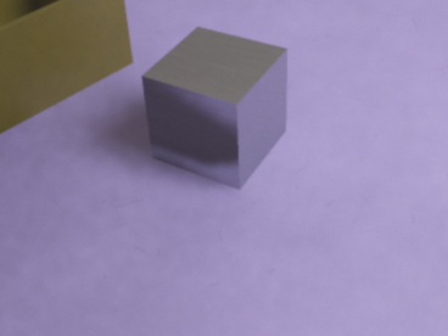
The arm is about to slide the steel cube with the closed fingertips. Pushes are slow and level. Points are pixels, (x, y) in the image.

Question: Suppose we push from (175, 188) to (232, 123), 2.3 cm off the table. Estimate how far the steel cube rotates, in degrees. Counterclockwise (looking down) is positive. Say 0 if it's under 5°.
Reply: 27
